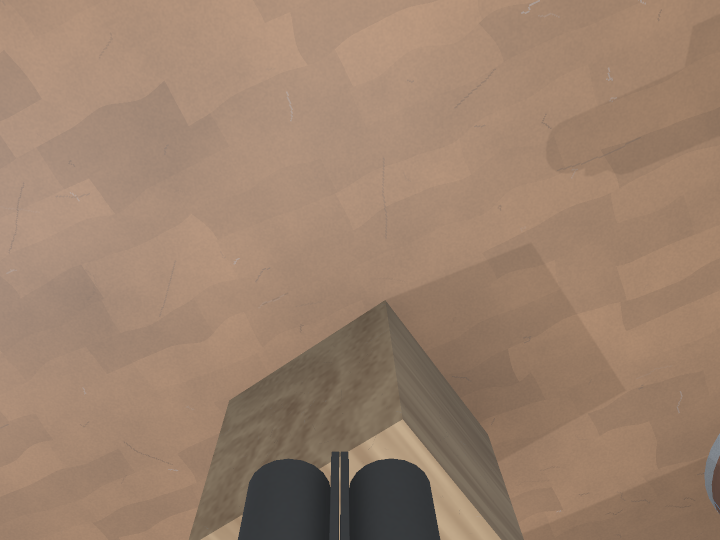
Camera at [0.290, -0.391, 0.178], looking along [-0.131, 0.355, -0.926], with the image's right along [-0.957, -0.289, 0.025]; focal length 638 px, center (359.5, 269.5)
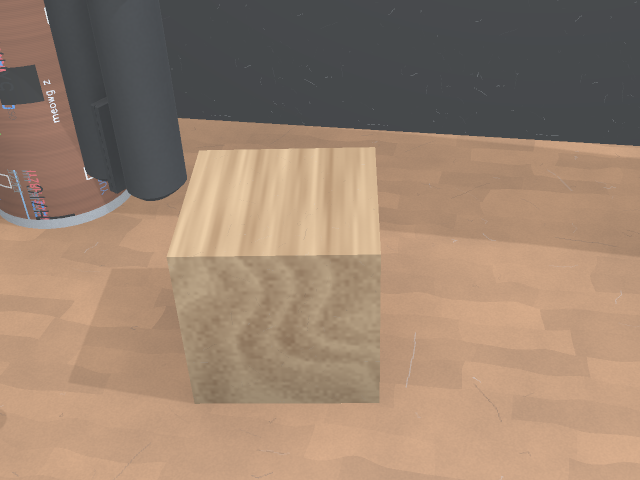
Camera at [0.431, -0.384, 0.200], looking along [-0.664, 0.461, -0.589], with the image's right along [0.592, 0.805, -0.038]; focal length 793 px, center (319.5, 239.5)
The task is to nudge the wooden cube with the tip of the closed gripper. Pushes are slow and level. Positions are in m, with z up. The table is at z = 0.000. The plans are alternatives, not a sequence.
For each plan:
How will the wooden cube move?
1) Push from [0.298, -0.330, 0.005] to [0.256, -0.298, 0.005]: It slides, and turns clockwise by about 25° (seen from above).
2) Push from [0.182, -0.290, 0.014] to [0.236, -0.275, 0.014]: It slides, and turns clockwise by about 15° (seen from above).
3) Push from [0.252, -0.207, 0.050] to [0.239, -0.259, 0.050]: It slides, and turns counterclockwise by about 25° (seen from above).
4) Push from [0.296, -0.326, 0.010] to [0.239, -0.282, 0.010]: It slides, and turns clockwise by about 40° (seen from above).
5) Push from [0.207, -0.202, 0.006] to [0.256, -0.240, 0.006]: It slides, and turns clockwise by about 25° (seen from above).
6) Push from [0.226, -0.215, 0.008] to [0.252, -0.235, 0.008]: It slides, and turns clockwise by about 20° (seen from above).
